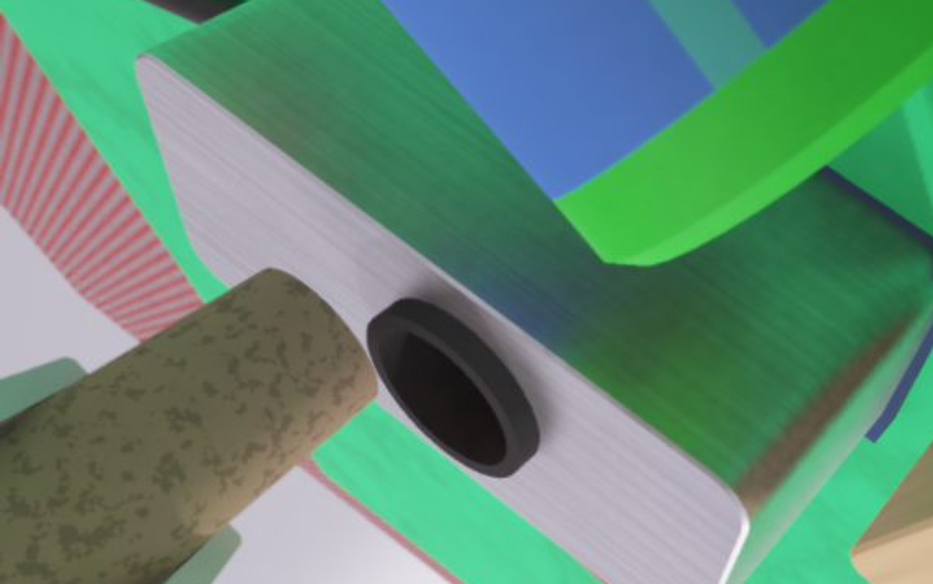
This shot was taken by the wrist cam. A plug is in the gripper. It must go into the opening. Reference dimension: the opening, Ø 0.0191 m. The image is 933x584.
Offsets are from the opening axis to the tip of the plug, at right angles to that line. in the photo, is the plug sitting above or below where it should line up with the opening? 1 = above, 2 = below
1
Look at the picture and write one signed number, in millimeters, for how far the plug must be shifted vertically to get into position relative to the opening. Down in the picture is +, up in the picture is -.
+13.1 mm
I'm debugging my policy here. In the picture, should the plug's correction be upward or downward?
Downward
